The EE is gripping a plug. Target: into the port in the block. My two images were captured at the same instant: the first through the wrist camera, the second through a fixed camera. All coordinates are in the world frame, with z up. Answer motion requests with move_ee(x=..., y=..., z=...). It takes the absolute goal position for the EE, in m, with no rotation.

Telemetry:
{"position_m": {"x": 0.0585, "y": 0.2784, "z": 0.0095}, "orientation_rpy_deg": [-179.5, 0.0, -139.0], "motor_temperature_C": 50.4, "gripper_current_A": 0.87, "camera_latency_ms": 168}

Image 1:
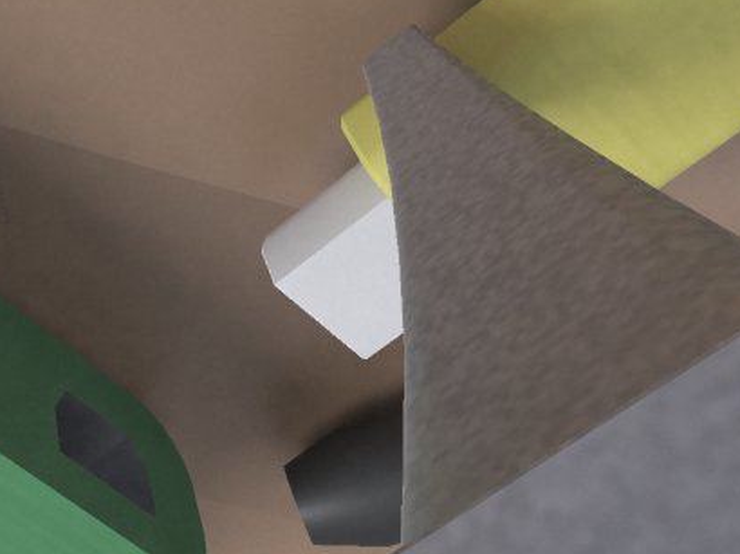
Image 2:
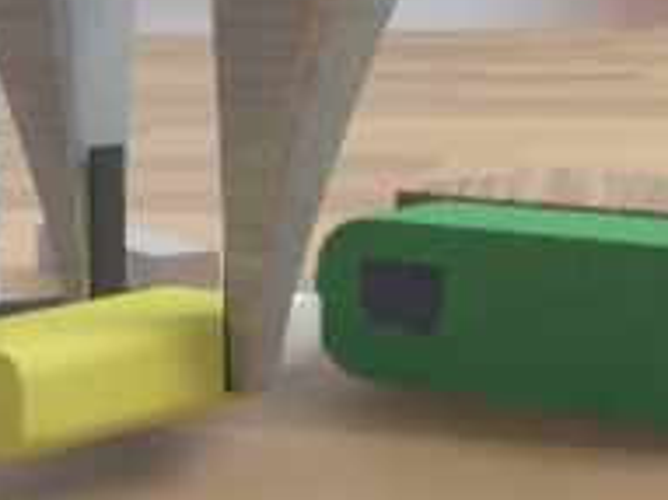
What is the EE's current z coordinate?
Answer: 0.0095
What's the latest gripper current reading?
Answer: 0.87 A
